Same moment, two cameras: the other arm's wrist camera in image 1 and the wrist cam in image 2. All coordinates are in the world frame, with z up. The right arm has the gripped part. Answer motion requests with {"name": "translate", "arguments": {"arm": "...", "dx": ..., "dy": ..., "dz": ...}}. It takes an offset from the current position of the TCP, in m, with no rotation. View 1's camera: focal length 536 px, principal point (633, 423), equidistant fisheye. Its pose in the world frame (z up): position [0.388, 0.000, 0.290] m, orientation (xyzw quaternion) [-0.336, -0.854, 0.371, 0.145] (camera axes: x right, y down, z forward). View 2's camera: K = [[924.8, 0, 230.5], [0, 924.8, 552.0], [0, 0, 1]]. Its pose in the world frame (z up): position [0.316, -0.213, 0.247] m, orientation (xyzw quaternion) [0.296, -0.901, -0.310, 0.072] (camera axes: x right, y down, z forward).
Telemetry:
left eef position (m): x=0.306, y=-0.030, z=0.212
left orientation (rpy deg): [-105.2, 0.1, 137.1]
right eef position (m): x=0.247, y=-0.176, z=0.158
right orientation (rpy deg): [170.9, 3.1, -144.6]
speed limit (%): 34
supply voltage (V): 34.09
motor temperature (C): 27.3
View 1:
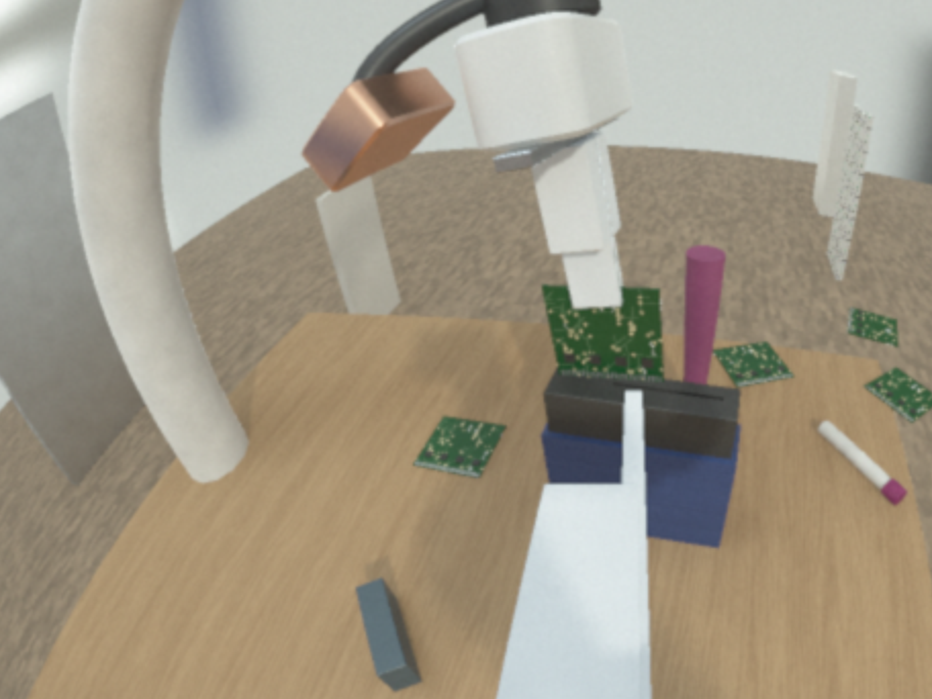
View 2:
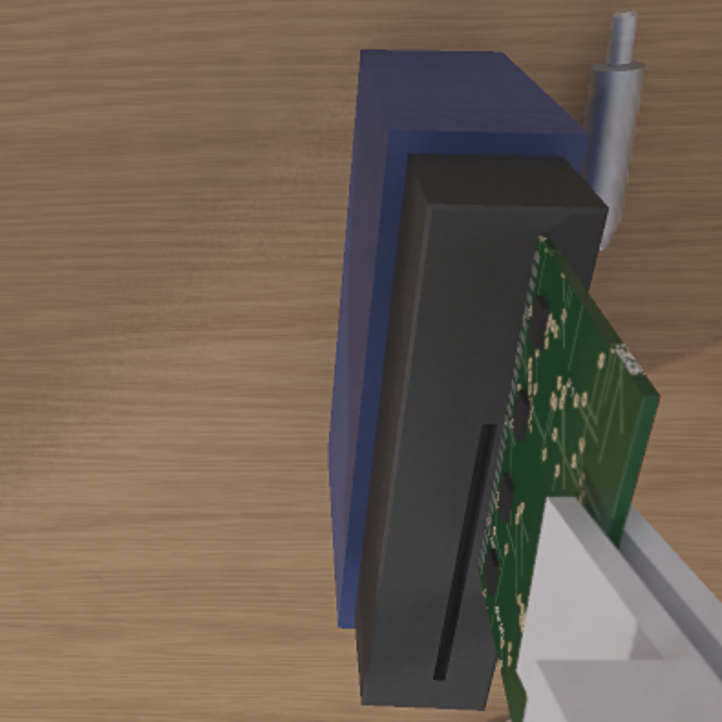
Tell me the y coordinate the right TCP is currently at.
-0.176 m
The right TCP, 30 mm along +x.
{"name": "translate", "arguments": {"arm": "right", "dx": 0.030, "dy": 0.000, "dz": 0.000}}
